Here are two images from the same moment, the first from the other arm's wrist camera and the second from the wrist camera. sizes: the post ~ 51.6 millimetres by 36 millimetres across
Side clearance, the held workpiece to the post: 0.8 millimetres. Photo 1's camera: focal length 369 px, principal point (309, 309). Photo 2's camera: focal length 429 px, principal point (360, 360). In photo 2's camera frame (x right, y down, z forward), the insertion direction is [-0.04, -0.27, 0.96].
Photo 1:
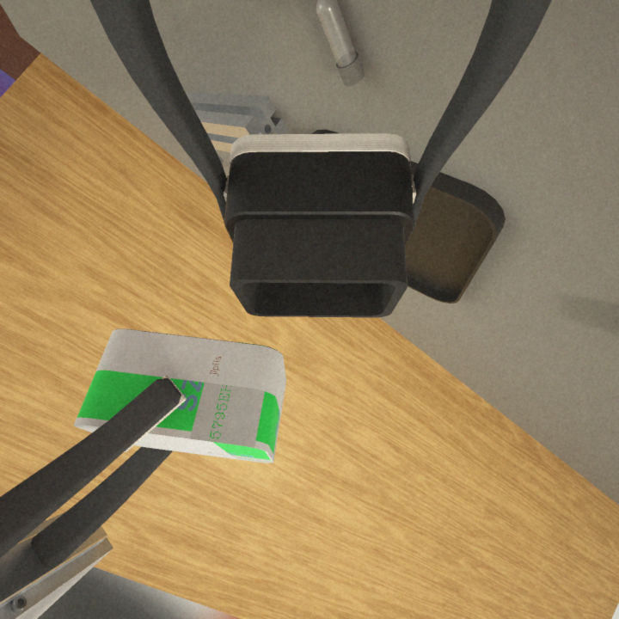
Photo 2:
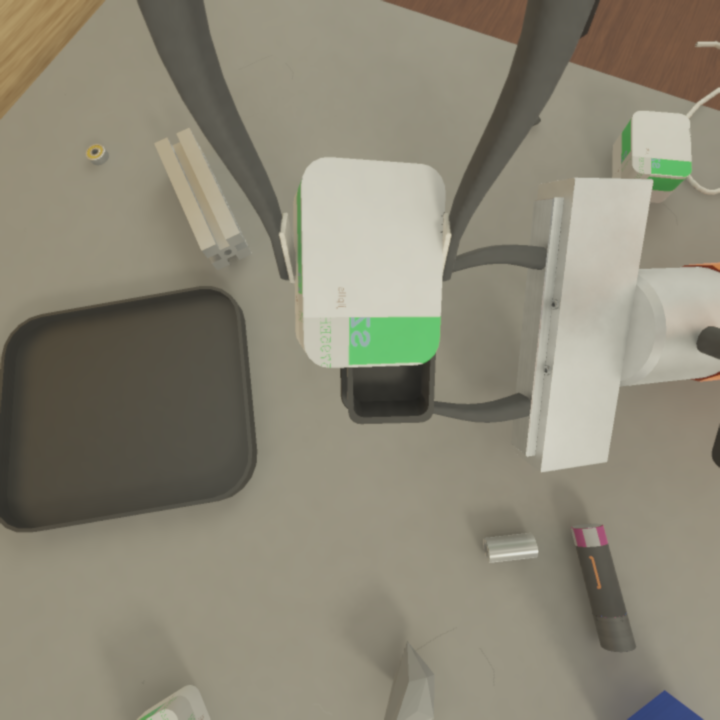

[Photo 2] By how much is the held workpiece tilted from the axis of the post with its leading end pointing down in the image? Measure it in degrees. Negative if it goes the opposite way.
5.6

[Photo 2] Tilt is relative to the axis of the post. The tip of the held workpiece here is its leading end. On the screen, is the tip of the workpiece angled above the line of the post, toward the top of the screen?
No

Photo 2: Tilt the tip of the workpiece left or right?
Right

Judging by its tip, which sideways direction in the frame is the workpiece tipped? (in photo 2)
Left

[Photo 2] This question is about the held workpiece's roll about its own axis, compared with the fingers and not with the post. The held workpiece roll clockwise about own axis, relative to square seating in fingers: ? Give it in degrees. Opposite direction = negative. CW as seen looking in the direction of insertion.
0.1

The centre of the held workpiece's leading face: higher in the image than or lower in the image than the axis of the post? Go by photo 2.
Higher

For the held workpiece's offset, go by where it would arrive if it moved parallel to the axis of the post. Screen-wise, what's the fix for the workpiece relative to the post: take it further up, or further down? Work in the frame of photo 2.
Take it further down on the screen.

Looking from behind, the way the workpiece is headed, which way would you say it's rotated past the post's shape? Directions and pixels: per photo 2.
Clockwise.

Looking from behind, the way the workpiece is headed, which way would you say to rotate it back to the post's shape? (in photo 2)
Counterclockwise.
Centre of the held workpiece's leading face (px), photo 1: (207, 359)
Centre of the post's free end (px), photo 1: (318, 301)
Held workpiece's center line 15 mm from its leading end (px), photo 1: (195, 401)
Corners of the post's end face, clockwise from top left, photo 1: (225, 279), (411, 280), (388, 317), (249, 316)
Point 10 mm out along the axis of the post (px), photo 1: (317, 331)
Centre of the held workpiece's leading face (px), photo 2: (353, 270)
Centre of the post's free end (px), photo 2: (391, 365)
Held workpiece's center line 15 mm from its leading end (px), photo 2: (363, 269)
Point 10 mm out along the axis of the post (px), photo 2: (394, 372)
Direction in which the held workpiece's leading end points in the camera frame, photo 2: [-0.22, -0.17, 0.96]
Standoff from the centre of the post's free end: 17 mm
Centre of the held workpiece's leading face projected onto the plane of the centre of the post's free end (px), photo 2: (352, 267)
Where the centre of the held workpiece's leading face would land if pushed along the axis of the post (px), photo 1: (211, 314)
